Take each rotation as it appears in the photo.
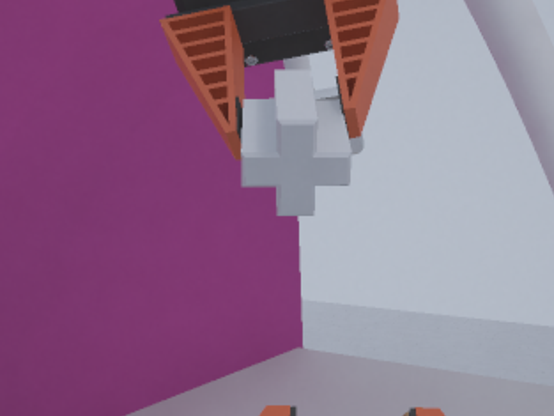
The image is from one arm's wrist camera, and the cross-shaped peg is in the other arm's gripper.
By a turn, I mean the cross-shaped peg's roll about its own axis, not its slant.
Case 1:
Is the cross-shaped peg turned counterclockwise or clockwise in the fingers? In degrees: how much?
13° clockwise
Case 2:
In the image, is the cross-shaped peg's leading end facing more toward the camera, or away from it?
Toward
